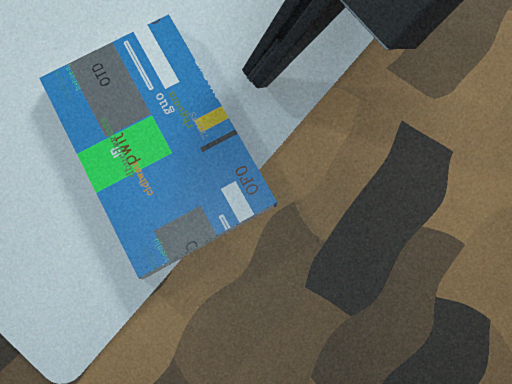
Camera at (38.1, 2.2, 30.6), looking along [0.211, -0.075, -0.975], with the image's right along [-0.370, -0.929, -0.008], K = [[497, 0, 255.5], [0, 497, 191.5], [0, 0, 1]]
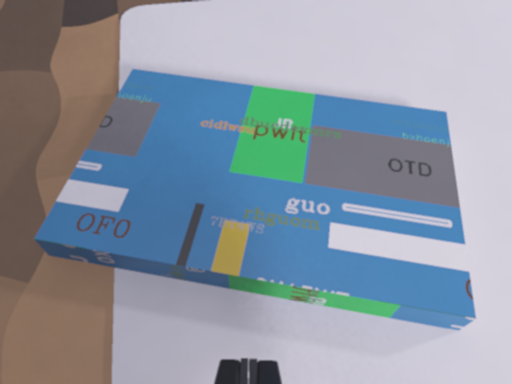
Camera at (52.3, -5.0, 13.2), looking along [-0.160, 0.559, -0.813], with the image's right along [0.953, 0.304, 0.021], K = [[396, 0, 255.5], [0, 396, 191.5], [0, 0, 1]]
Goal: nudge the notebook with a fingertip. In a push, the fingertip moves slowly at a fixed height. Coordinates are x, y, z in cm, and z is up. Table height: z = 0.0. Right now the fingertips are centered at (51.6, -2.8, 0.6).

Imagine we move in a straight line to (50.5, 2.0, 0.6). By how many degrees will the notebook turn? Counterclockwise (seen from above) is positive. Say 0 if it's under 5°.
0
